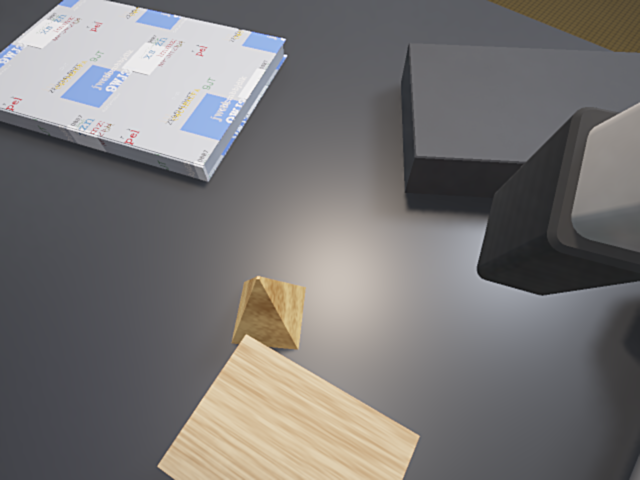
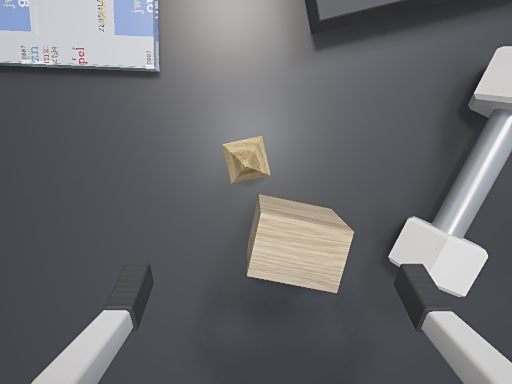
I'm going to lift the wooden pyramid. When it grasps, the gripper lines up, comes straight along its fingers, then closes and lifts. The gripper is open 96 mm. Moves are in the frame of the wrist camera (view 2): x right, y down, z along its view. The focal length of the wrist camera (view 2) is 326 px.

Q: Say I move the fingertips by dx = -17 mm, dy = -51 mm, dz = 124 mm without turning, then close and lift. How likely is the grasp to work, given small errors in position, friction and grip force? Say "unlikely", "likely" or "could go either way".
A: likely

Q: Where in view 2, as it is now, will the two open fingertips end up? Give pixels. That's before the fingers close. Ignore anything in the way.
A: [181, 166] and [305, 167]

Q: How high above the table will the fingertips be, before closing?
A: 29 mm

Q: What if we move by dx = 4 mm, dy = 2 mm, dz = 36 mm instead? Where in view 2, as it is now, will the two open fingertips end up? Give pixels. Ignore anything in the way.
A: [183, 259] and [374, 261]

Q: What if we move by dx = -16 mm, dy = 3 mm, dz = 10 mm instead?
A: [121, 273] and [348, 274]
